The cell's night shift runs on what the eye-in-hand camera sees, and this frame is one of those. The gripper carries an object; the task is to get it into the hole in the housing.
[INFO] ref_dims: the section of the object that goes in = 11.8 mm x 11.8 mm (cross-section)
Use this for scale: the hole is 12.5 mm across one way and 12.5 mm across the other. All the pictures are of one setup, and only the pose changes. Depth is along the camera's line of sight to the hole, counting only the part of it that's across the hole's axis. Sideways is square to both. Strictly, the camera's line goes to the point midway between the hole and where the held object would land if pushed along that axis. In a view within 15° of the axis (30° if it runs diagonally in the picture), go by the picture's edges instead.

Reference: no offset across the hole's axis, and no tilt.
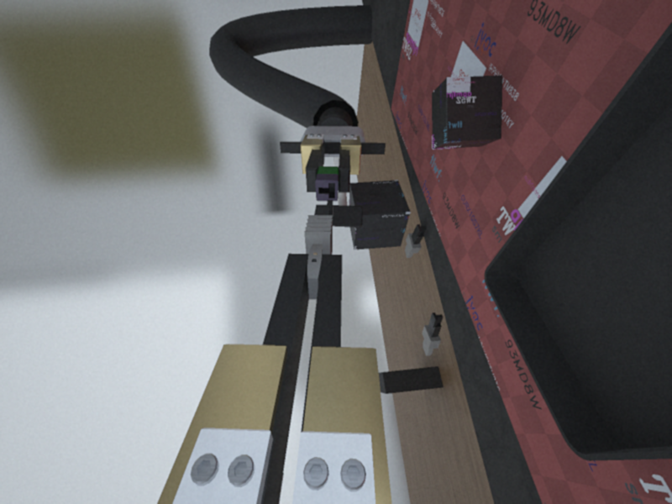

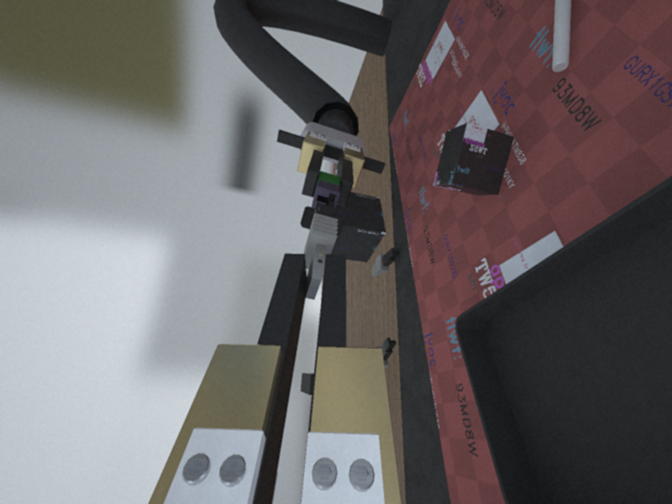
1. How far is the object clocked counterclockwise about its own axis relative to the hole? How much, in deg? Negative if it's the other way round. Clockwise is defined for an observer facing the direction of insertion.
0.0
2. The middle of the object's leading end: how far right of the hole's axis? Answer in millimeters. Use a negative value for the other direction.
0
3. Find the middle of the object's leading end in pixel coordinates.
(324, 207)

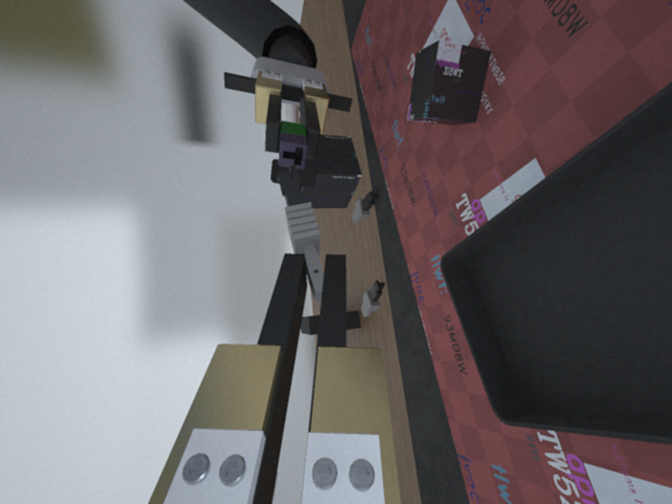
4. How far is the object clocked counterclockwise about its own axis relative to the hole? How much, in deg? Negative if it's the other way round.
11.9
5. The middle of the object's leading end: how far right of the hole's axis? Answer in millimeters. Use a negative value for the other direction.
-4
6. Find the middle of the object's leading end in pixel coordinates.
(286, 173)

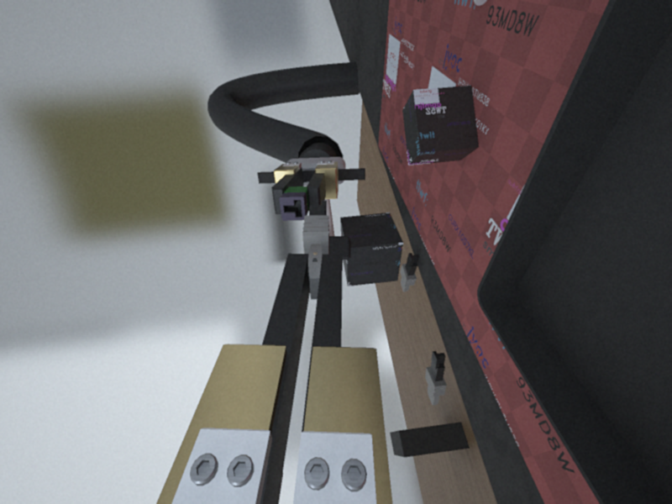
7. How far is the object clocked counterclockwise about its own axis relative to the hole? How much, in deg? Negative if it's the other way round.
-3.0
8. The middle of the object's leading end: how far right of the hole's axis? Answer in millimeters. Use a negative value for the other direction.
16
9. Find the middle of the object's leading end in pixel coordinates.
(318, 207)

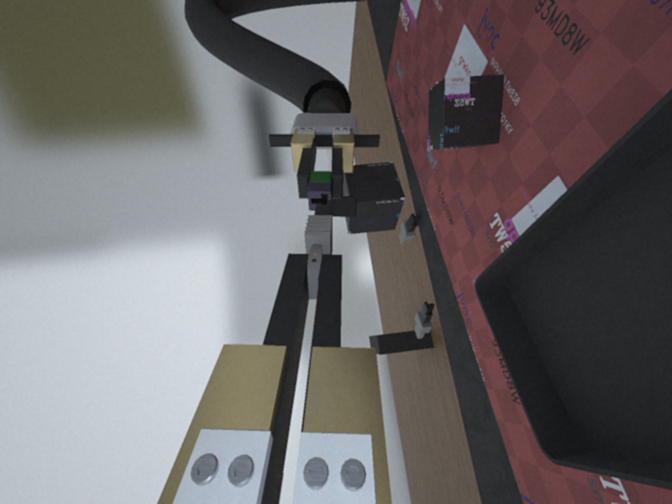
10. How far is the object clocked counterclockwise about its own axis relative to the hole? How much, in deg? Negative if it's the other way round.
0.0
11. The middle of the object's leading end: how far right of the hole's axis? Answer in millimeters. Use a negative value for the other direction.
4
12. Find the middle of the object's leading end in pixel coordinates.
(324, 207)

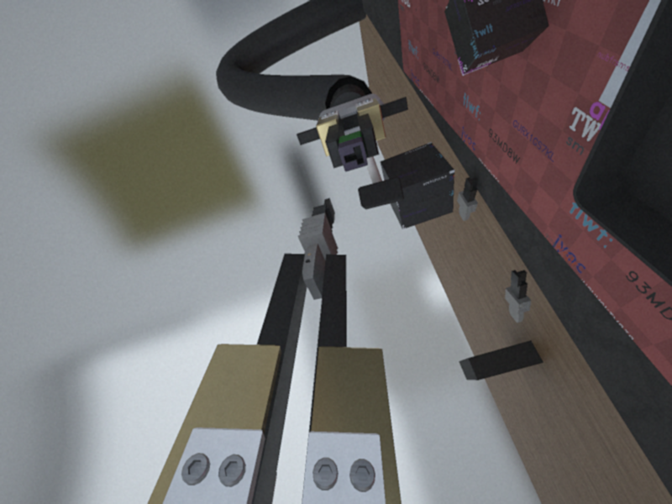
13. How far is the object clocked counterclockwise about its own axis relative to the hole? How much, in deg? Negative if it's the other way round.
0.2
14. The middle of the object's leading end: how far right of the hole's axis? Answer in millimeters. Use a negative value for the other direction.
-19
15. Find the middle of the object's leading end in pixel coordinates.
(324, 207)

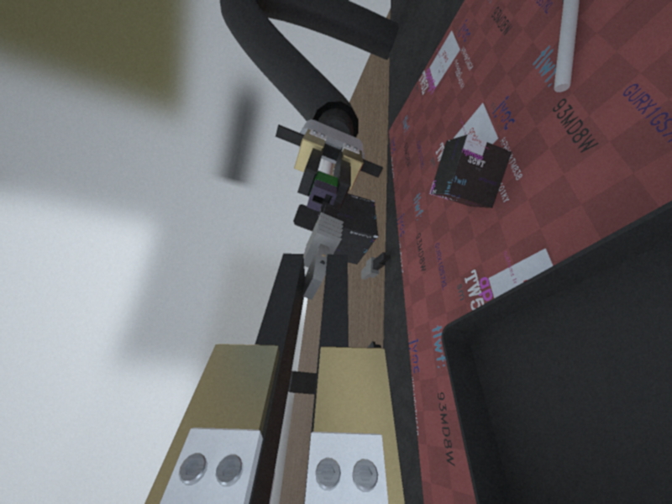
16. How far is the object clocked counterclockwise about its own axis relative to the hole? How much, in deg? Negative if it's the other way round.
-2.6
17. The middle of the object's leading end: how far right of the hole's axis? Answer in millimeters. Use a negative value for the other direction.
7
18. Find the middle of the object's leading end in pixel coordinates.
(329, 206)
